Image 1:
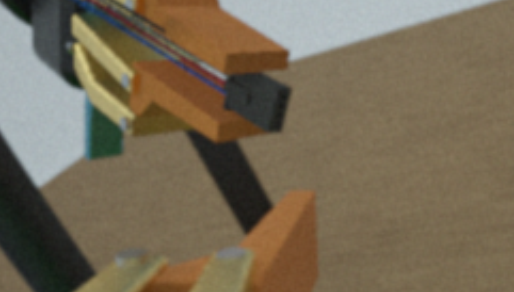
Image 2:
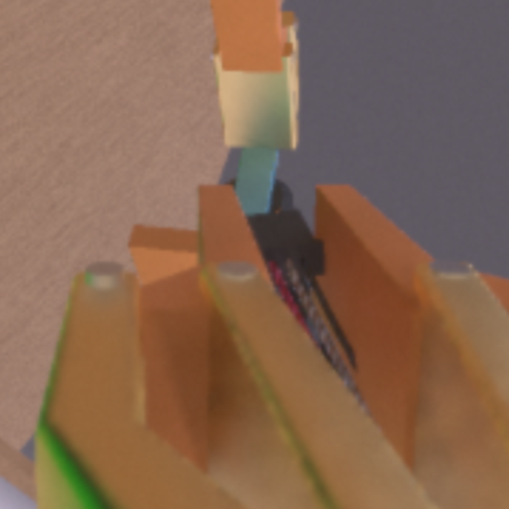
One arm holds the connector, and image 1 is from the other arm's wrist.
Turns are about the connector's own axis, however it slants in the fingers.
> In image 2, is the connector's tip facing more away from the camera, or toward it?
Away
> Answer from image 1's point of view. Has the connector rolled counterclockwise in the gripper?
No
